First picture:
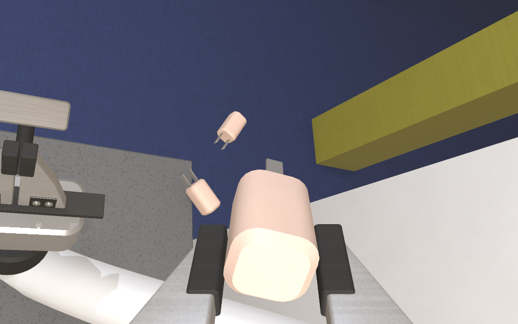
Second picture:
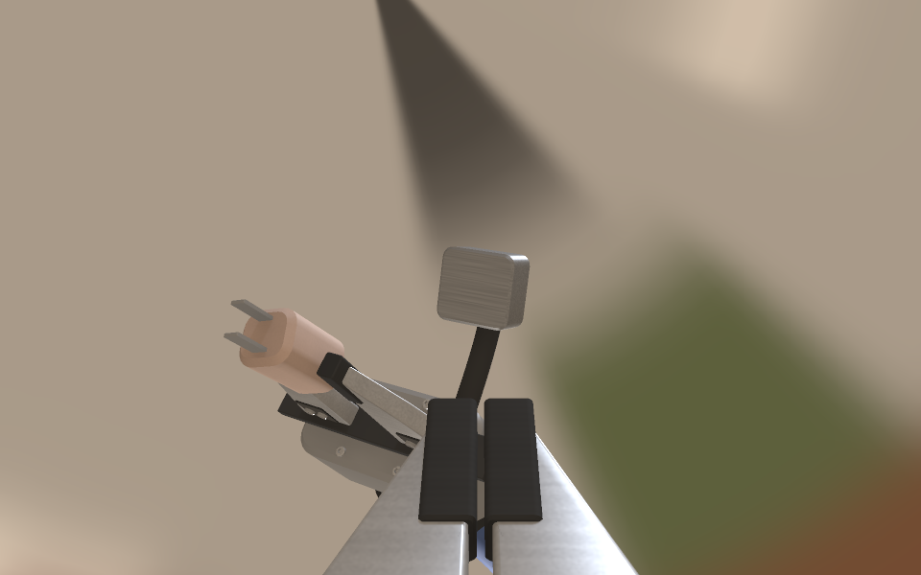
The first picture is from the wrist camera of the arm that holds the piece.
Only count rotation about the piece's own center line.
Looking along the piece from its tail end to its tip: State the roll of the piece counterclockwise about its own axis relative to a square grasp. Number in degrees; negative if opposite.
-17
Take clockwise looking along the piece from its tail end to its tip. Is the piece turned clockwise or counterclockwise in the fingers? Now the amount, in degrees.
Clockwise, 17 degrees
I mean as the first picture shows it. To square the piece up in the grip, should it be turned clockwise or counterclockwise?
Counterclockwise
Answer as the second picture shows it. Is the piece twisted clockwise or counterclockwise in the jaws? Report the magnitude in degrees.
Counterclockwise, 17 degrees
